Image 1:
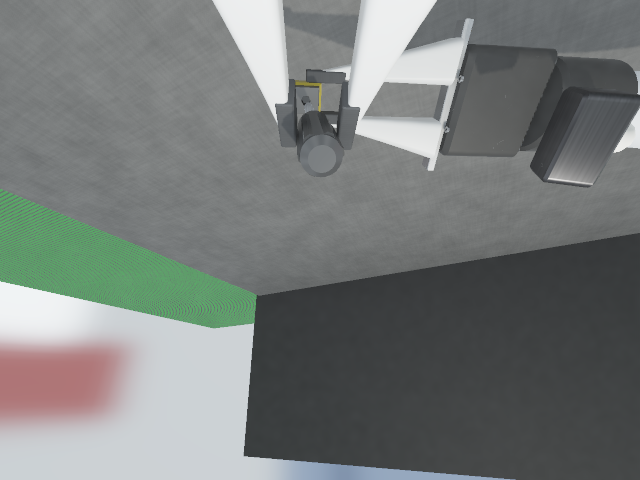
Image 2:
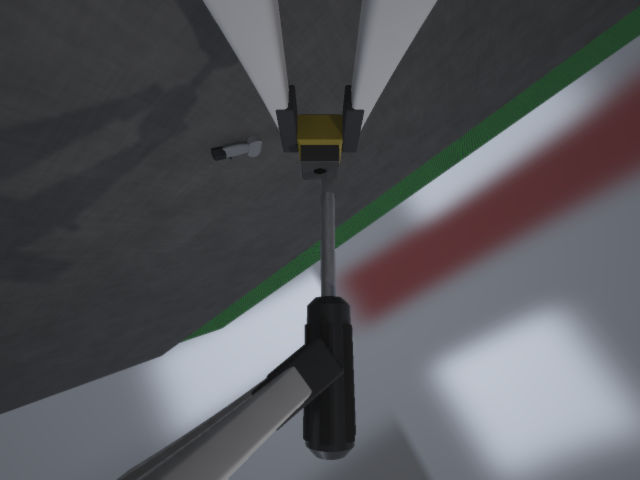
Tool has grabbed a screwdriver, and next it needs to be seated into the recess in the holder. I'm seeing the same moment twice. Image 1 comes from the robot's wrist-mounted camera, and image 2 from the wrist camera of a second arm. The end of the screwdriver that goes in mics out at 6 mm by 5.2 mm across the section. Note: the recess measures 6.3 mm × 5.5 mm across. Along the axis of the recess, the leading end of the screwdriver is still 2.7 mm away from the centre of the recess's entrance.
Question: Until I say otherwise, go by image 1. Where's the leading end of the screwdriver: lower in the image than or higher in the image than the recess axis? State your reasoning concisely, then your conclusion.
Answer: Leading end at (308, 106), recess at (305, 100)
Gap along the axis ≈ 2.7 mm
Pushed straight in, it lands at (308, 105)
Its miss has a component of 5.2 px down in the image
Scale that way ≈ 1.6 px/mm
Offset = 5.2 / 1.6 = 3.2 mm
=> Lower

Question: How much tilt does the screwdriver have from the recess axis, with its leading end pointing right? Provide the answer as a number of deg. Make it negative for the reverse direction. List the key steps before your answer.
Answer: Leading end at (308, 106)
50 mm back along its center line: (313, 124)
If it were straight, that would be at (305, 123)
The difference has a component of 7.5 px right
At about 1.86 px/mm, that's 7.5 / 1.86 = 4.0 mm
Its rear end leans asin(4.0 / 50) = 5° that way, so its leading end points left
=> -5

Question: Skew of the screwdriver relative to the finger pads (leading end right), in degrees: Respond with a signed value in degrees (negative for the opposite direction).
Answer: -5
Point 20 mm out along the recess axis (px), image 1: (304, 106)
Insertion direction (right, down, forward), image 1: [0.00, -0.55, 0.83]
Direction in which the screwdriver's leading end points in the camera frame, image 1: [-0.08, -0.56, 0.83]
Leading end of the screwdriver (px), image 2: (327, 174)
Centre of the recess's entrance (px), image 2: (320, 171)
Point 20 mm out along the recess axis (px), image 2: (320, 212)
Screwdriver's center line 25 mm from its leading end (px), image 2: (327, 226)
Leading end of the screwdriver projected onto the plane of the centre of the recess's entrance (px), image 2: (327, 169)

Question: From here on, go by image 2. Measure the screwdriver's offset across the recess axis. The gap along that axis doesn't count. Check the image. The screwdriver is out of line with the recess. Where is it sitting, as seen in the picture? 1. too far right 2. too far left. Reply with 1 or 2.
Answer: 1

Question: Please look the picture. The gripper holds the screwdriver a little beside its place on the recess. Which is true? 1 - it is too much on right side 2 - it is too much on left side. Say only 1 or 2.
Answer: 1
